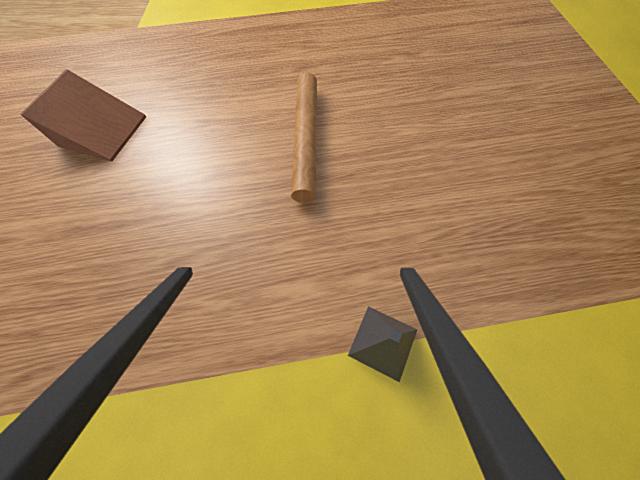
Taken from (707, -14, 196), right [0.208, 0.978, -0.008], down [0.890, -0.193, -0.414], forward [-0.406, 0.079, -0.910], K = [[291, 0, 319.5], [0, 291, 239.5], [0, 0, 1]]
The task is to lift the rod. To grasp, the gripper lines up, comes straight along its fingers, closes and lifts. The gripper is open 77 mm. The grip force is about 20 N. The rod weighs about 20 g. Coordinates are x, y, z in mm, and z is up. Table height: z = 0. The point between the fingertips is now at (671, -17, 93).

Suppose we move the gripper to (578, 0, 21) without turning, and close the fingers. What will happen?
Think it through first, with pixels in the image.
Open fingertips: (251, 178) and (356, 178)
Their height above the table: 21 mm
Way in: clear.
Between the pads: nothing. They close 1 mm to the side of it.
Answer: The fingers miss it, and close on air.

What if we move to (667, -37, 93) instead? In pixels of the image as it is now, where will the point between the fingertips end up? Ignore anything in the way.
(241, 271)

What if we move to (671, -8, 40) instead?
(319, 299)
